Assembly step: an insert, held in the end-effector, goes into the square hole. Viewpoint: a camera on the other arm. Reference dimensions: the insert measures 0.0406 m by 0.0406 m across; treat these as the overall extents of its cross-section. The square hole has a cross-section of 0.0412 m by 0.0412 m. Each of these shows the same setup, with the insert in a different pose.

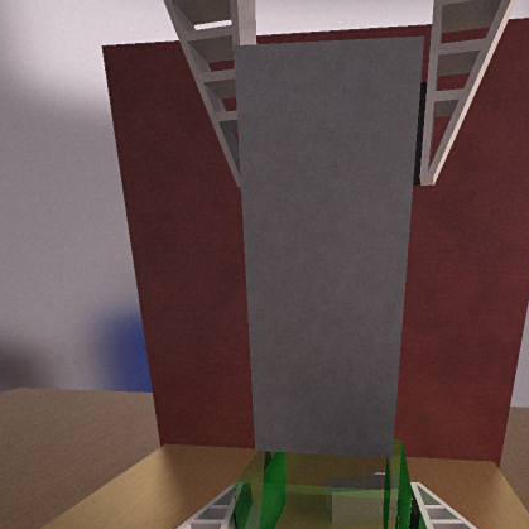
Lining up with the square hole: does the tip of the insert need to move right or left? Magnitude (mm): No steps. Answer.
0.0 mm
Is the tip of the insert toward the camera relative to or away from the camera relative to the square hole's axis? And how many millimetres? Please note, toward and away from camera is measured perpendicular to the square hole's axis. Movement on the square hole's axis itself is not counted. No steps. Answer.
0.1 mm toward
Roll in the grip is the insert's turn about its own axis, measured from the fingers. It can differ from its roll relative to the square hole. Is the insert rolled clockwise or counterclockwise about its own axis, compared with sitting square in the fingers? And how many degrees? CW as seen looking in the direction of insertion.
8° counterclockwise
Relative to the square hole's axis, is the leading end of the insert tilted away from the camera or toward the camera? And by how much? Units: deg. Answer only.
0°
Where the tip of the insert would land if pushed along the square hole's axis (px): [329, 460]

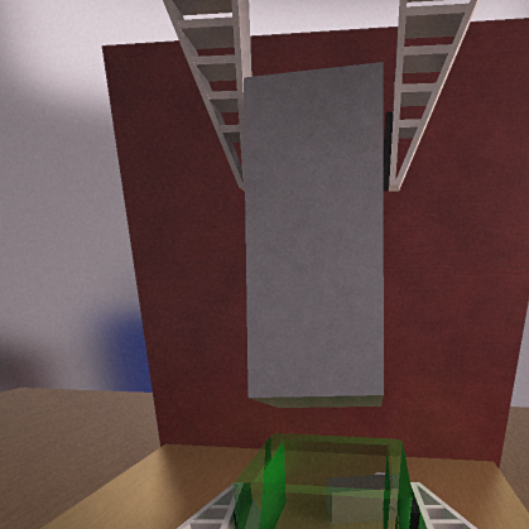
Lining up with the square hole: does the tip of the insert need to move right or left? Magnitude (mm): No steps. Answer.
2.5 mm right
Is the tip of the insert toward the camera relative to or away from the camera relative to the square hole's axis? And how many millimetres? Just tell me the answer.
5.8 mm away
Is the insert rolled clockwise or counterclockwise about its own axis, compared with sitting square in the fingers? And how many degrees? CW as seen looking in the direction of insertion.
1° clockwise
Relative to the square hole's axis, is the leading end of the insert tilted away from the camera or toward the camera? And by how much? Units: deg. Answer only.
19° toward
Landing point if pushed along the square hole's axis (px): [322, 454]

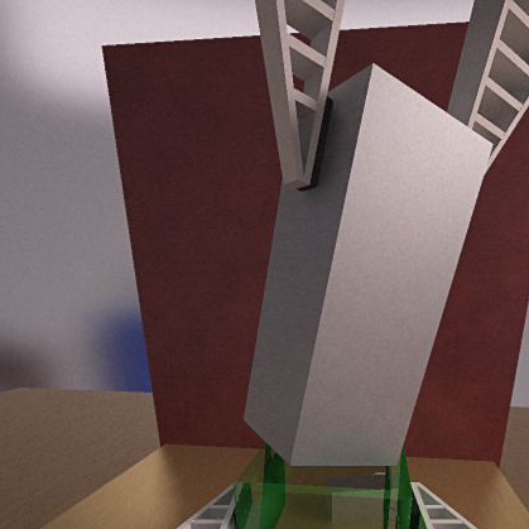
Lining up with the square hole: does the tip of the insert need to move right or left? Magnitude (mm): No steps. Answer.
4.3 mm right
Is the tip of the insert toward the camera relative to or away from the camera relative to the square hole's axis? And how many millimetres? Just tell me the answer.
2.9 mm away
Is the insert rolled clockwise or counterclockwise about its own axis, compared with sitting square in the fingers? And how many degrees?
0°
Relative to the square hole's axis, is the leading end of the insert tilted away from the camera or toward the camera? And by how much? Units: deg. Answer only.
2° toward
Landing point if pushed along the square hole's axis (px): [317, 456]
